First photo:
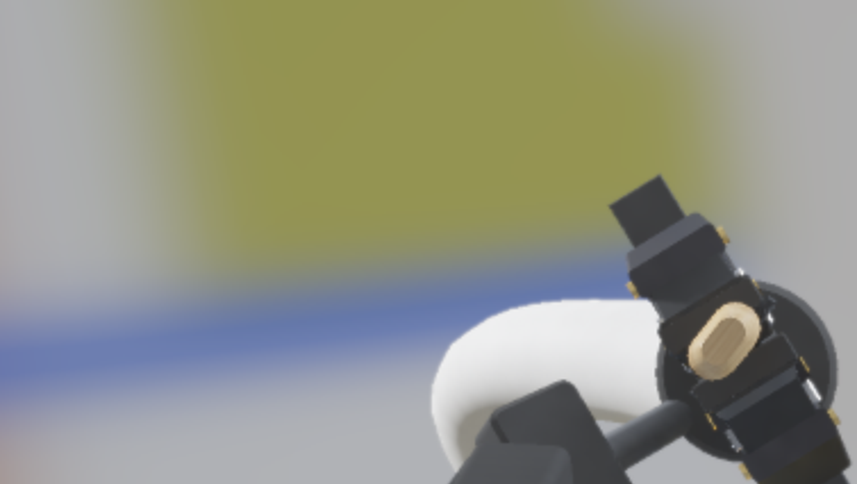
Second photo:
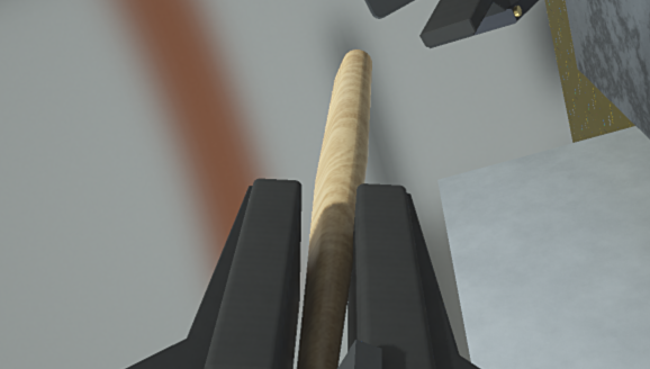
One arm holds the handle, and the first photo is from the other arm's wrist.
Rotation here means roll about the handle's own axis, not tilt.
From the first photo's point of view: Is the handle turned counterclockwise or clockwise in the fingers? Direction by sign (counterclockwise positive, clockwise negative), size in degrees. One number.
20
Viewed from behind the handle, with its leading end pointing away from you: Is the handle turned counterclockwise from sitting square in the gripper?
no
